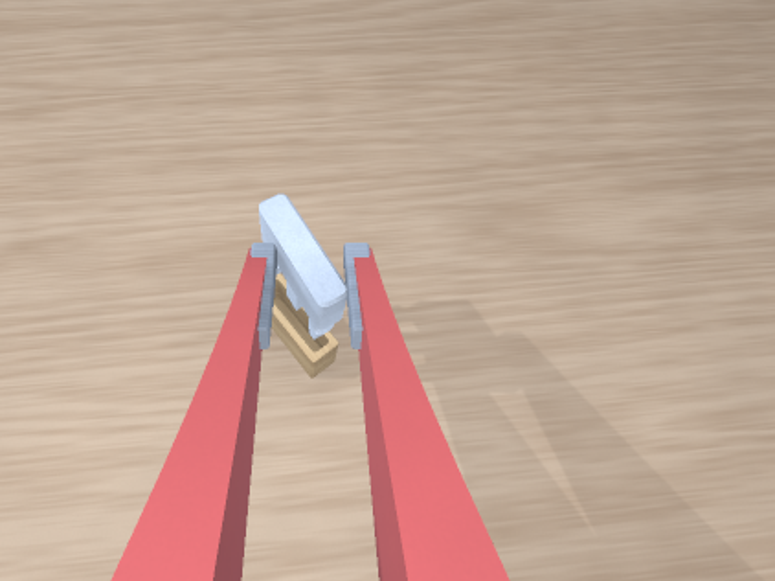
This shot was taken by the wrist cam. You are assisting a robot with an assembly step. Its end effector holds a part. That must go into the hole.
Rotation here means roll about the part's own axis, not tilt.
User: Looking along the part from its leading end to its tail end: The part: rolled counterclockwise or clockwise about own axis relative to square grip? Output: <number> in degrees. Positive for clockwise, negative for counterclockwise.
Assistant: +30
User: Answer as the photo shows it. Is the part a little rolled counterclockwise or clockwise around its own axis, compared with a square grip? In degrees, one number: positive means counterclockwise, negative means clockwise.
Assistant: +30
